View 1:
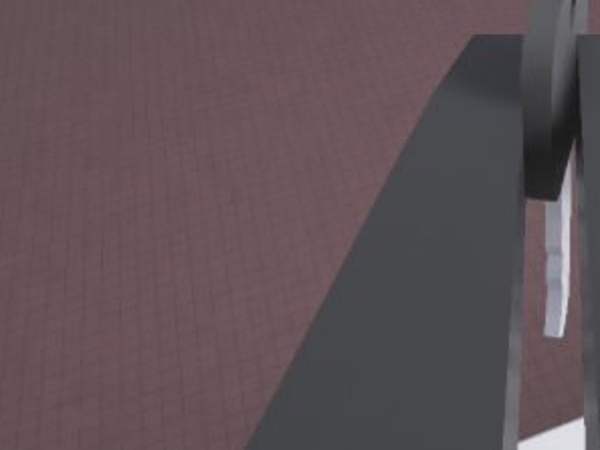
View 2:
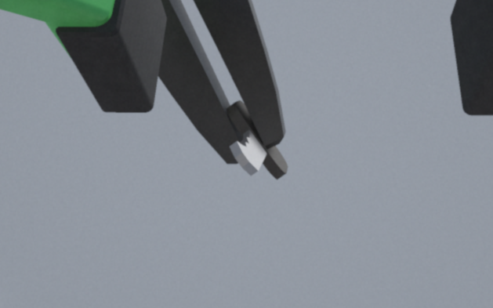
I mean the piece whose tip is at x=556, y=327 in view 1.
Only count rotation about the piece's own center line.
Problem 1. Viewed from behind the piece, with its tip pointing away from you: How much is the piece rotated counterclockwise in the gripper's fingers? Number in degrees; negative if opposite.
-10
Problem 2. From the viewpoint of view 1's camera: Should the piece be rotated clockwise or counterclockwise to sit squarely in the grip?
Counterclockwise
